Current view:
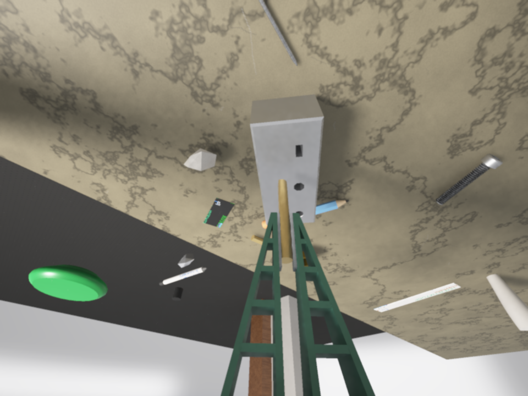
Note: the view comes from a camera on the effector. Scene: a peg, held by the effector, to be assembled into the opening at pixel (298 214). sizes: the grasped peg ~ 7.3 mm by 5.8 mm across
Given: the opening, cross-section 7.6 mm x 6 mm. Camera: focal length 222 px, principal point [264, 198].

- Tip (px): [281, 183]
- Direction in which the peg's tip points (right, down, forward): [0.01, -0.76, 0.65]
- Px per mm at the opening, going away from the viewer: 0.8
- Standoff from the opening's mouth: 13 mm
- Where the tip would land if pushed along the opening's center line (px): [280, 170]
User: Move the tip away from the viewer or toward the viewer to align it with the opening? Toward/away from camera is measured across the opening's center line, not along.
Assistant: Away
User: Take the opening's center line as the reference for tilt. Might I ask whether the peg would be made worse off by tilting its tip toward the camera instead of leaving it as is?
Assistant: Yes
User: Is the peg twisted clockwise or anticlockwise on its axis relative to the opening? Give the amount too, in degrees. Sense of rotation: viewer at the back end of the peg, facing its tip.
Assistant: Hard to tell from this view: somewhere between 28 degrees clockwise and 14 degrees anticlockwise. I'd look again from closer, or from another side.
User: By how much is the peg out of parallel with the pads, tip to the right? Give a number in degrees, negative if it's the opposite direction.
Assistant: 0
